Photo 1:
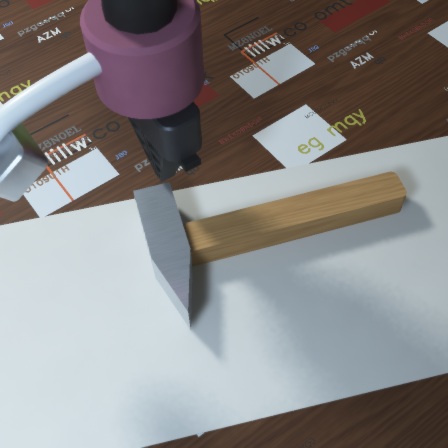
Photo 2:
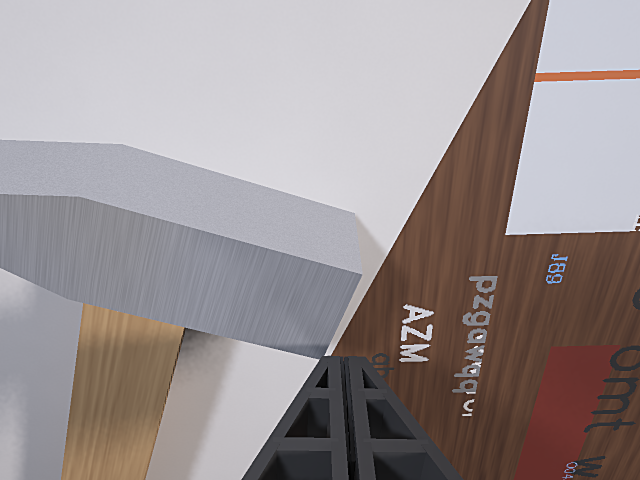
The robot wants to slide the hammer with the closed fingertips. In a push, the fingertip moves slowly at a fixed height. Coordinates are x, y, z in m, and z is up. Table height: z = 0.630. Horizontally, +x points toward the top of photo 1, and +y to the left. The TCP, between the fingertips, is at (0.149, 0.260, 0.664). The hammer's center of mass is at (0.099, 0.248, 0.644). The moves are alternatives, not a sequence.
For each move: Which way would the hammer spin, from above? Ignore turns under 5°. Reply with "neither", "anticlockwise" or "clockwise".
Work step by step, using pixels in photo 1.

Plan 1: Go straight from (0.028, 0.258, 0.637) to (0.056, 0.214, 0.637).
Center of mass: (179, 241)
Path: (162, 331) to (224, 295)
Looking along the push, its line passes 0.055 m right of the center of mass.
Pushing on the right turns it counterclockwise.
Answer: anticlockwise

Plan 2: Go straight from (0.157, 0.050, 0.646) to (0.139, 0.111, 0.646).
Center of mass: (179, 241)
Path: (426, 177) to (352, 195)
The line of the push goes through the center of mass.
That leaves almost no lever to turn it.
Answer: neither
